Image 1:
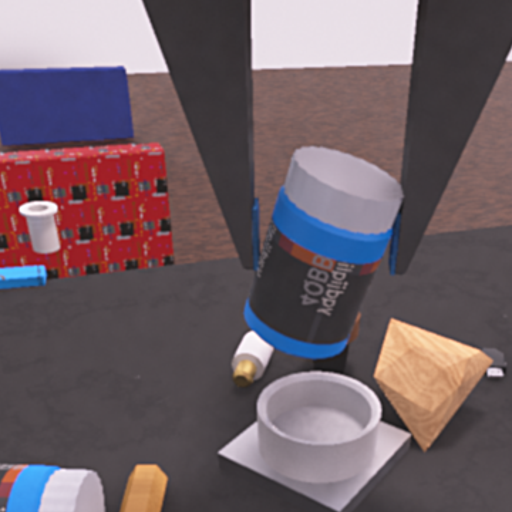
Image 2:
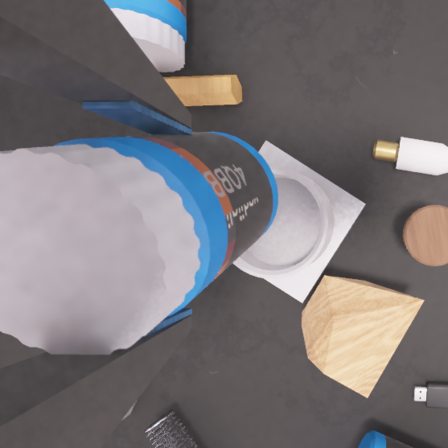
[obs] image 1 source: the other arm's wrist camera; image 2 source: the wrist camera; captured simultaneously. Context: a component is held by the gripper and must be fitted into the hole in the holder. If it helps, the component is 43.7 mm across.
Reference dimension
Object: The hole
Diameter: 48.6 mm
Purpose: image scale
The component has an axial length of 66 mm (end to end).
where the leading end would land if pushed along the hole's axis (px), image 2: [261, 198]
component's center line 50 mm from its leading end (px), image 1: [334, 216]
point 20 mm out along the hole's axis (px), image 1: [321, 368]
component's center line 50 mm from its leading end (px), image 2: [120, 234]
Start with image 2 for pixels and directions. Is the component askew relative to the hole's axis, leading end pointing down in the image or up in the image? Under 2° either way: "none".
up
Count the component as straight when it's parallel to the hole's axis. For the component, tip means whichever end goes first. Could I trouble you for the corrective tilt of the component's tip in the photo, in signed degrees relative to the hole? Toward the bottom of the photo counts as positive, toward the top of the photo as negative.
+16°
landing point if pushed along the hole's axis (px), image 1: [292, 411]
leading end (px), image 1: [294, 329]
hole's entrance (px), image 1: [319, 405]
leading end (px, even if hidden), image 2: [221, 191]
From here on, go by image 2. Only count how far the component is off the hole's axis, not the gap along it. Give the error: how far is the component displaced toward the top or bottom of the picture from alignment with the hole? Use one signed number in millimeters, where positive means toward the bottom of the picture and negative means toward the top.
-11.7 mm
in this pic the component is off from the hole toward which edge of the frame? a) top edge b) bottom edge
a
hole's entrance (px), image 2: [271, 222]
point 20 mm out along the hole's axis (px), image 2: [256, 223]
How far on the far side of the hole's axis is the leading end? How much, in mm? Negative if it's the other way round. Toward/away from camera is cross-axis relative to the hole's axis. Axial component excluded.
5.8
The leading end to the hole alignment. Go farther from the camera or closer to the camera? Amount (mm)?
closer, 5.8 mm
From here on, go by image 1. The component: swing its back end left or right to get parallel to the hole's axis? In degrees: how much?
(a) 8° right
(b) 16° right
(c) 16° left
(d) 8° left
c
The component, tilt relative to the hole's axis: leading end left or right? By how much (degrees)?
left, 16°
